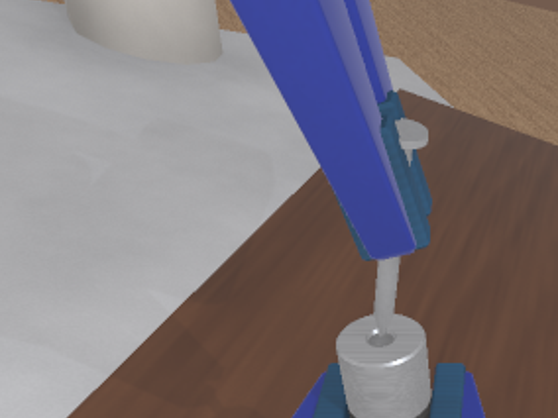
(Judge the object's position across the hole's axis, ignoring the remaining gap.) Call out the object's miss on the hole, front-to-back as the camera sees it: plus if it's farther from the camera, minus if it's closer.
-1.6 mm
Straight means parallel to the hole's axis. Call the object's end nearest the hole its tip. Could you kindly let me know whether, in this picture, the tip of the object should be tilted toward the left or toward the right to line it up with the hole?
The tip should be tilted toward the right.
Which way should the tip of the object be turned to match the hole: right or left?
Right
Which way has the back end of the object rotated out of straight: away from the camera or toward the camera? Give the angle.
Toward the camera, 5°
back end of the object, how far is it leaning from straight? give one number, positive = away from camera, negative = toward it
-5°
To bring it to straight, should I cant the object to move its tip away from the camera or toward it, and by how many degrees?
Tip toward the camera, 5°
